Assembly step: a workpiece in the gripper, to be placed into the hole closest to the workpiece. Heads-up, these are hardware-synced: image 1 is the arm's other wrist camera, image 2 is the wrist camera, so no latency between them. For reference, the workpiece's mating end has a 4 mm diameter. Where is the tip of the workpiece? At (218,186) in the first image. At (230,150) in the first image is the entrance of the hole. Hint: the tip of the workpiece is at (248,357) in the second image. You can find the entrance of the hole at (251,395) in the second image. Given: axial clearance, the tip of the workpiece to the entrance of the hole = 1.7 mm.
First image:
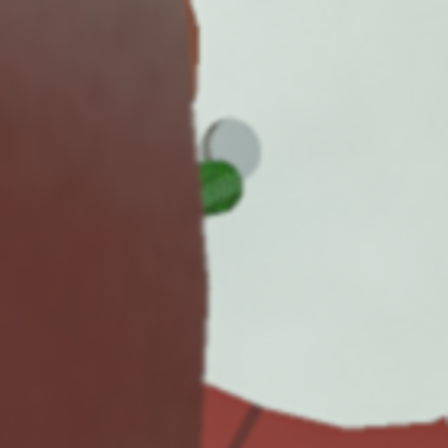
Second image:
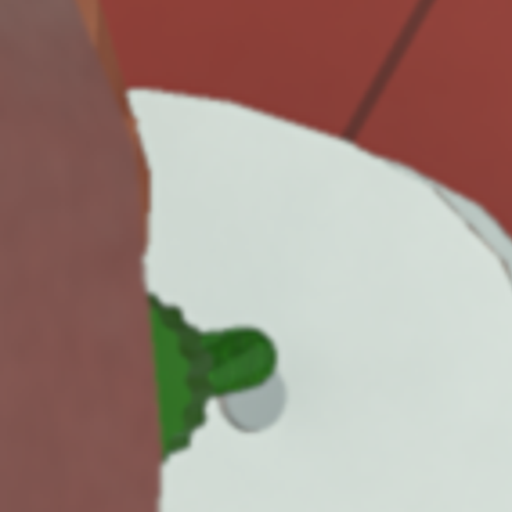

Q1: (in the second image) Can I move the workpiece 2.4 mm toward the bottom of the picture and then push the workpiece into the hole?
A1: Not yet. Tilt the workpiece's tail end 4° toward the top of the picture, pivoting on its tip. Then make that move, and slide it straight in.
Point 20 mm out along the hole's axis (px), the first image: (108,187)
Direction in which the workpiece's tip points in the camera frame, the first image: [0.37, -0.04, 0.93]
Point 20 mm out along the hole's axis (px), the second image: (129,398)
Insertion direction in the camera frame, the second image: [0.36, 0.04, 0.93]
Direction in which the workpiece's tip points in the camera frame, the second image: [0.37, -0.04, 0.93]
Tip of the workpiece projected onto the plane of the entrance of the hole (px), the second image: (257,357)
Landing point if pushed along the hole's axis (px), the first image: (227,183)
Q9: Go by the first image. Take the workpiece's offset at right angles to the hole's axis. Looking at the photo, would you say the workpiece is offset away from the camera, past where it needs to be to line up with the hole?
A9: Yes
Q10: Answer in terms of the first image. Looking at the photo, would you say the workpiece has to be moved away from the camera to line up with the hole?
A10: No
